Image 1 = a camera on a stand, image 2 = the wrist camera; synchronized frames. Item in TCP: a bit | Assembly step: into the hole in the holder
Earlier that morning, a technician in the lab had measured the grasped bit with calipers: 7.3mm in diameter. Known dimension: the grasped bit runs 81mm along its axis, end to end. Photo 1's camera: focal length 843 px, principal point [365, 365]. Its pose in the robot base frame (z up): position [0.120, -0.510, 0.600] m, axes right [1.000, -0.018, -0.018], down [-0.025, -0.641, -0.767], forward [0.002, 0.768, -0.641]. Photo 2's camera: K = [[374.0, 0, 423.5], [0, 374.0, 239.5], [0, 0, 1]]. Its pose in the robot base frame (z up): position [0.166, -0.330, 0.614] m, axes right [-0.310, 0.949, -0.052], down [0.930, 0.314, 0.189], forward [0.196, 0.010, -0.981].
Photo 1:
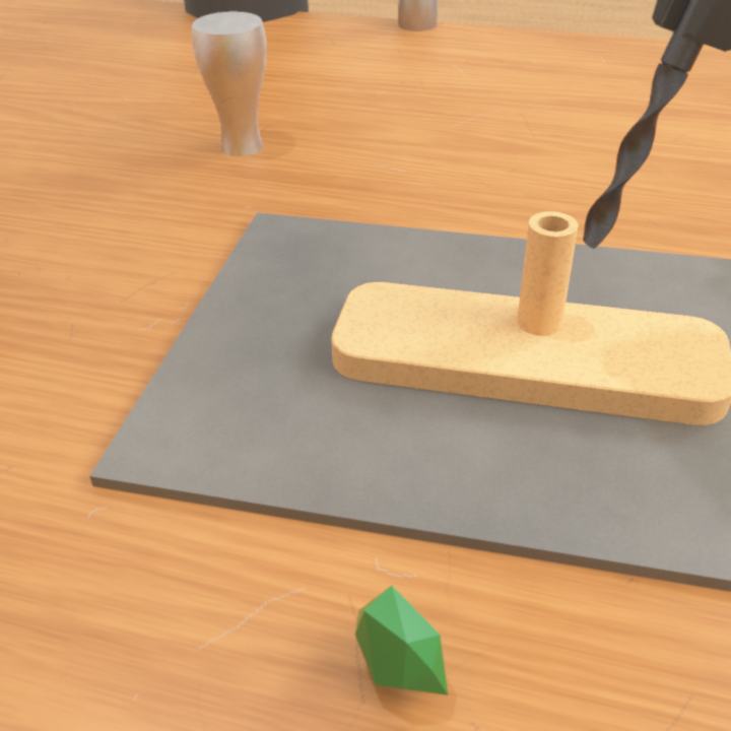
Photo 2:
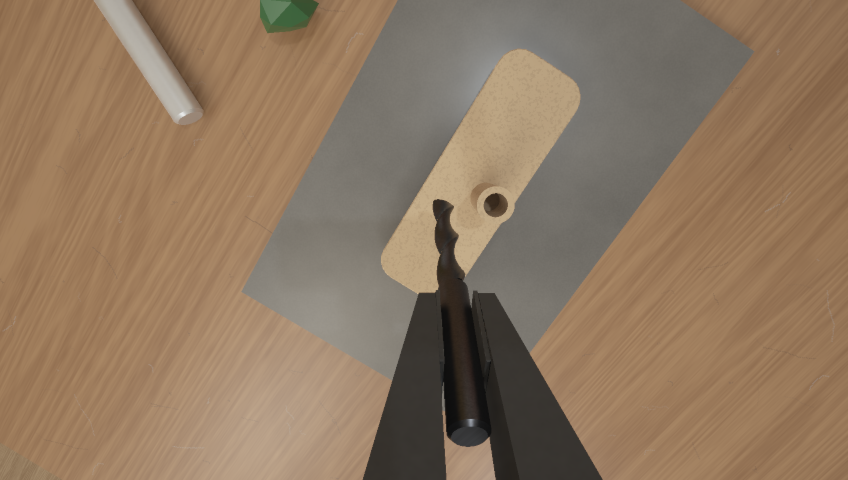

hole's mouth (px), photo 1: [553, 223]
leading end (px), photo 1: [589, 243]
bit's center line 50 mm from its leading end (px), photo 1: [685, 45]
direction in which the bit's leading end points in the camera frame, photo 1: [-0.31, 0.83, 0.47]
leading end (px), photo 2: [443, 204]
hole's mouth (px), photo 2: [495, 205]
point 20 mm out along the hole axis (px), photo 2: [504, 211]
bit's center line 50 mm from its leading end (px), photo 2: [454, 303]
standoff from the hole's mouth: 4.7 mm
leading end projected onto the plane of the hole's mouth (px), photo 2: [443, 203]
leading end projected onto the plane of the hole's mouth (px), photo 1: [586, 258]

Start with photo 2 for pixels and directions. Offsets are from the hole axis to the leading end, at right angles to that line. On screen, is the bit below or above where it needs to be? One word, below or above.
above

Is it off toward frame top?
Yes

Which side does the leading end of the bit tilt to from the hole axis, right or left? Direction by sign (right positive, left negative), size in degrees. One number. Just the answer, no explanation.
-3

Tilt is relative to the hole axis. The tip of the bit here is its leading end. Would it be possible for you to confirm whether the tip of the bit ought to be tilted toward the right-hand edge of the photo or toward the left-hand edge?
It ought to be tilted toward the right-hand edge.

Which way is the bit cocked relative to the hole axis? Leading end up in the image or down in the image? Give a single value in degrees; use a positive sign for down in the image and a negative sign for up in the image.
-22

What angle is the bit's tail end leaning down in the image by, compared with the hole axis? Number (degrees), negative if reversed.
22
